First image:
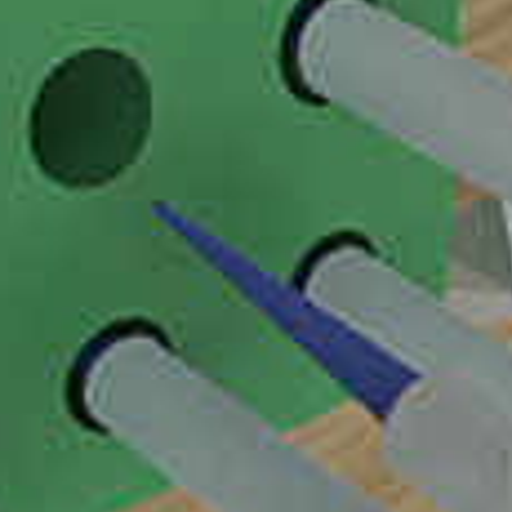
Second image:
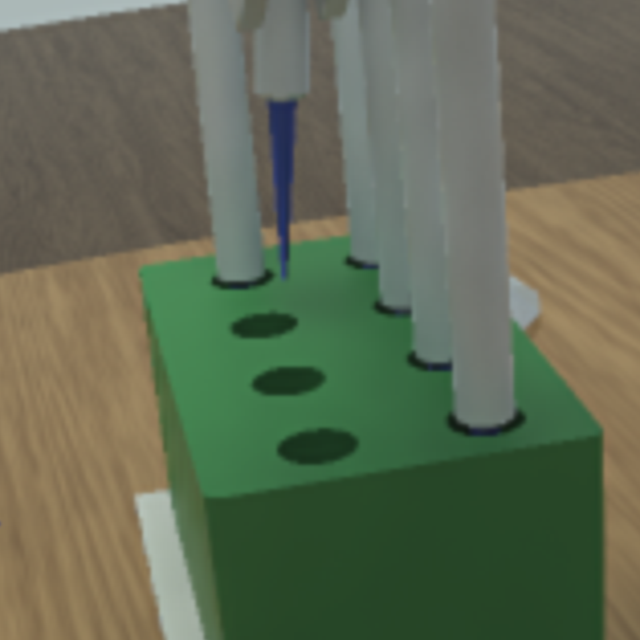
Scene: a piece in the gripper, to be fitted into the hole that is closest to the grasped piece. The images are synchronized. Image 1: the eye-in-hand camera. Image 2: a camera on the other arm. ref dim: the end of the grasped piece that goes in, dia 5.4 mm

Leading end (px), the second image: (284, 278)
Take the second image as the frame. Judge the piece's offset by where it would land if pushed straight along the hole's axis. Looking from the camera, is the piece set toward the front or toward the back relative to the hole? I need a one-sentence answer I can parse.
It is set toward the back.
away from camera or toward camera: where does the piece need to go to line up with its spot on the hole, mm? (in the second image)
toward camera, 1.0 mm
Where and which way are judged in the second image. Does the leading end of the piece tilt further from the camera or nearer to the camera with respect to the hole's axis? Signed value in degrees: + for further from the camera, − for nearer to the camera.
-1
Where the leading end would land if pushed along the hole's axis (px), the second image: (288, 320)
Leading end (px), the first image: (156, 205)
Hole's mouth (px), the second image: (263, 325)
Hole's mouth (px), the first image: (92, 119)
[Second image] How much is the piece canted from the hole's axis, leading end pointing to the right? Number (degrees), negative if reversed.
-5
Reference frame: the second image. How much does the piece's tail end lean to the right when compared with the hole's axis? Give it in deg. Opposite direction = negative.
5
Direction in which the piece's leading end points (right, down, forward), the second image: [-0.01, 0.89, 0.46]
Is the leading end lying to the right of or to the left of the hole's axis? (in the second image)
Right
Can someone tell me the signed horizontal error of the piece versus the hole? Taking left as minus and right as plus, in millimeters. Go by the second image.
+4.8 mm
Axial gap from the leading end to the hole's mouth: 8.5 mm
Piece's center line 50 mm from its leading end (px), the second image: (281, 14)
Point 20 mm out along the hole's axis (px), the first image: (230, 211)
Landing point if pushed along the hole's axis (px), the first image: (101, 168)
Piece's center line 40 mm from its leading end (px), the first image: (461, 447)
